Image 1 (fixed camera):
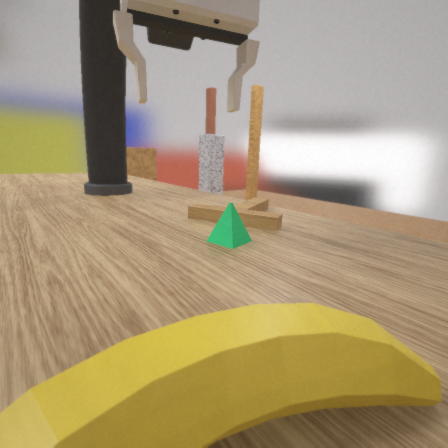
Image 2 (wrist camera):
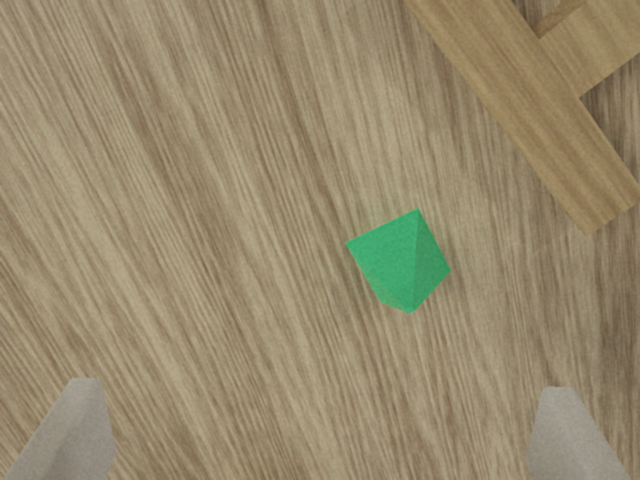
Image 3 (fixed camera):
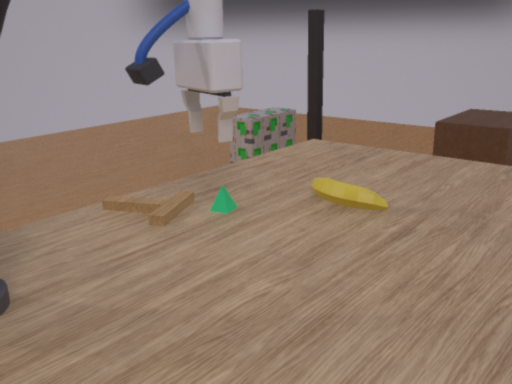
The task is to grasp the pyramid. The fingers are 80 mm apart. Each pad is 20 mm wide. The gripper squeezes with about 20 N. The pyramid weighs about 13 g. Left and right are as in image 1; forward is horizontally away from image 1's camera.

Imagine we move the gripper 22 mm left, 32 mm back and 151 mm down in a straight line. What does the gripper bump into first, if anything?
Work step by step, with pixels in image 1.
Path of the gripper's tip: (190, 106) to (163, 270)
Height above the table: 124 mm to -27 mm
After 114 mm, a finger hits the pyramid at (218, 226).
Answer: The pyramid
